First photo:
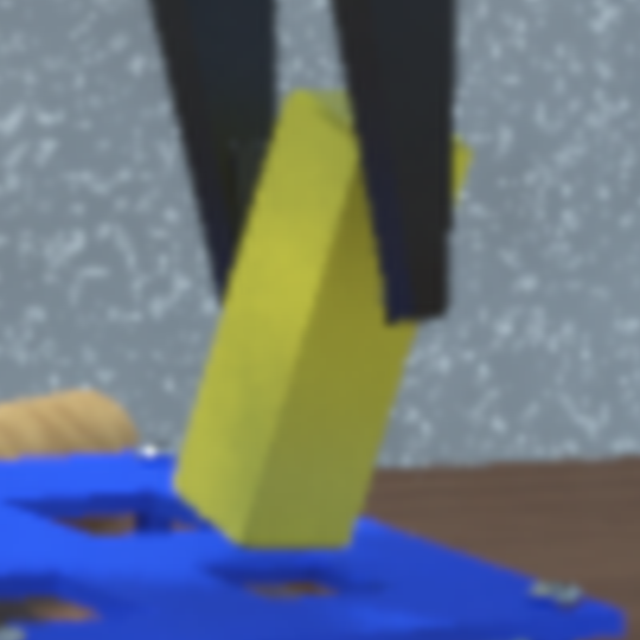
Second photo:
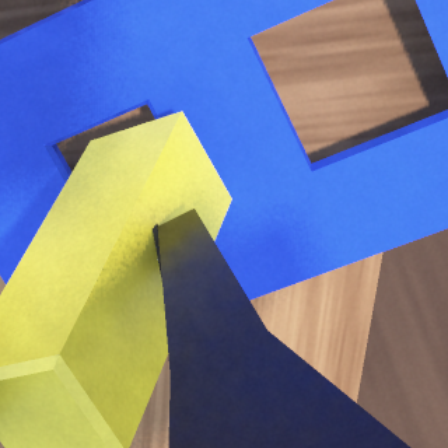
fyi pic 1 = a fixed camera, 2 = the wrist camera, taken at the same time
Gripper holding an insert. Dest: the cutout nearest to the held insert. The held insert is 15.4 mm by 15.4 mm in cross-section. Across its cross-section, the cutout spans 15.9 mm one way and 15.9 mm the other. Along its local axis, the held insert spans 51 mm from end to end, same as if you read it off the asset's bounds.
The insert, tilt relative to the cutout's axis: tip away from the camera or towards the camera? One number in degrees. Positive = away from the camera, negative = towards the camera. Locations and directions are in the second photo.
-13
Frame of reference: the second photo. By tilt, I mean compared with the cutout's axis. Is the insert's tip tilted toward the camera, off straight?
Yes.
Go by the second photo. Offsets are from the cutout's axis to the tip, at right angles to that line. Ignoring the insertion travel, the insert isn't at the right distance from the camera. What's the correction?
Move it farther from the camera.
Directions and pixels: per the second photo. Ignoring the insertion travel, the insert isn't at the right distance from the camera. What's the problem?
It's too close to the camera.
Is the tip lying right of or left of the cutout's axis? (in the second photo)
right
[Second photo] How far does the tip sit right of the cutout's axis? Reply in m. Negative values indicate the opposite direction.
0.005
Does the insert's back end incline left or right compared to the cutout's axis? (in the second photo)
left
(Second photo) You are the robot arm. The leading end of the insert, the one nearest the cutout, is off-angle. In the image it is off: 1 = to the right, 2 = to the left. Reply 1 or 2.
1
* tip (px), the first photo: x=257, y=524
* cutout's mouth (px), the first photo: x=291, y=577
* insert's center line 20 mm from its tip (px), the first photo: x=304, y=368
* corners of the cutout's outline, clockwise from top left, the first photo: x=195, y=567, x=310, y=558, x=389, y=588, x=272, y=597
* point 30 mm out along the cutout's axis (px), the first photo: x=310, y=321
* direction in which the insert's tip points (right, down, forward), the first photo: [-0.21, 0.89, 0.41]
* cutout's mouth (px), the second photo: x=122, y=172
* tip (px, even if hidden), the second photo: x=163, y=165
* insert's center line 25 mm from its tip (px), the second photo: x=108, y=275
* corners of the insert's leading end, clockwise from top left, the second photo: x=102, y=140, x=181, y=115, x=224, y=190, x=145, y=212
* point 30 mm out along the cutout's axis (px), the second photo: x=94, y=272
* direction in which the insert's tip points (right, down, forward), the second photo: [0.33, -0.61, 0.72]
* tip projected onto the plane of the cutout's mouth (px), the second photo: x=166, y=151
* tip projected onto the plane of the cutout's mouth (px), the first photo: x=254, y=564
